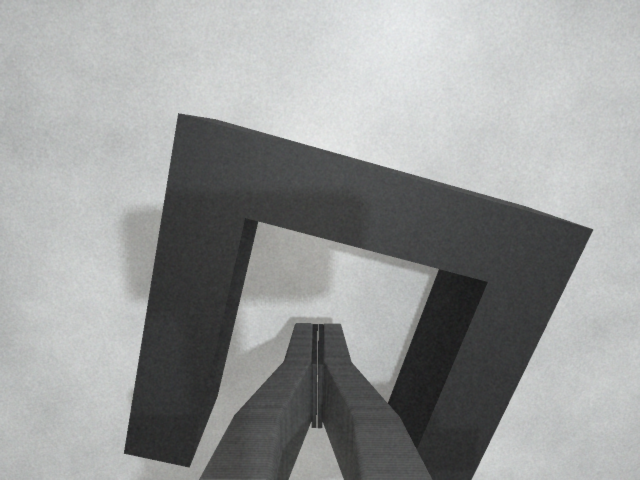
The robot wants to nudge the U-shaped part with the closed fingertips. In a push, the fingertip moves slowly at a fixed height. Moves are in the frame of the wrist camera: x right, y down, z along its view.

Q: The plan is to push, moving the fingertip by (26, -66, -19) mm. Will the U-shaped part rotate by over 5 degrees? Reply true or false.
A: false
